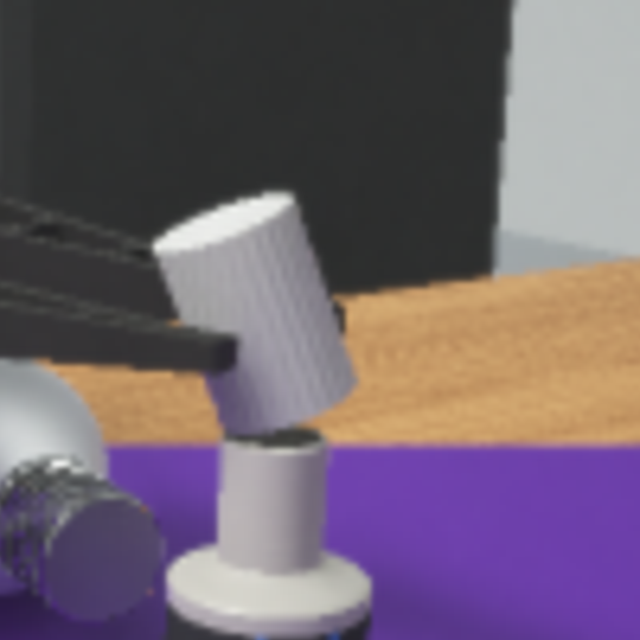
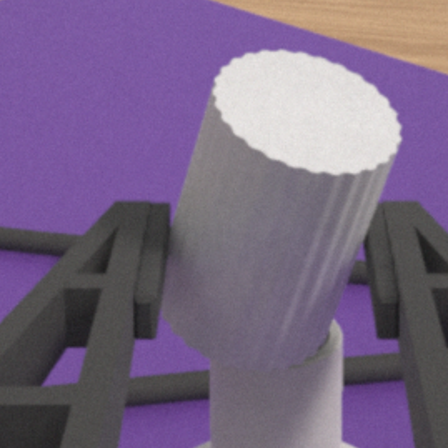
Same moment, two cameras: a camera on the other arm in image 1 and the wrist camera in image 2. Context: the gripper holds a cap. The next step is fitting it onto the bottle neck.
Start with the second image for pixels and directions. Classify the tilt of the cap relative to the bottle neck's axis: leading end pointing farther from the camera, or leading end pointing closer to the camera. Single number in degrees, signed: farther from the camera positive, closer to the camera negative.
17
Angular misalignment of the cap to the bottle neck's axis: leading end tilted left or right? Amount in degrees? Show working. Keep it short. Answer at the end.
Leading end at [242, 301]
20 mm back along its center line: [285, 176]
If it were straight, that would be at [242, 146]
The difference has a component of 42.7 px right
At about 8.52 px/mm, that's 42.7 / 8.52 = 5.0 mm
Its top leans asin(5.0 / 20) = 14° that way, so its leading end points left
Answer: 14° left
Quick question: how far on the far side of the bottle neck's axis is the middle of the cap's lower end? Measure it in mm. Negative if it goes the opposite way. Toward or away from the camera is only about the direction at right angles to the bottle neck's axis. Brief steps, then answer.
The second image: leading end at [242, 301], bottle neck at [275, 332]
The first image: leading end at [289, 402], bottle neck at [275, 435]
Let g be the gap along the axis, d the offset away from the second image's camera, and s the offset to the right in the second image
s ≈ -4.0 mm
In the second image it looks 3.6 mm out along the axis: 0.88 g + 0.47 d + 0.01 s = 3.6
In the first image it looks 1.9 mm across the axis (right is positive): 0.85 d - 0.53 s = 1.9
Solving: g = 4.3 mm, d = -0.3 mm
Answer: -0.3
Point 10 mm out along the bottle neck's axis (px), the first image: [278, 371]
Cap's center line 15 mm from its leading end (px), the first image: [256, 313]
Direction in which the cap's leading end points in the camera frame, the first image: [0.35, 0.90, 0.25]
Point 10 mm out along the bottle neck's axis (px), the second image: [275, 256]
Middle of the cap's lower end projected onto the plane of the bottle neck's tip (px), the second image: [242, 333]
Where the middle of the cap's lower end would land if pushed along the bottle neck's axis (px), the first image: [288, 429]
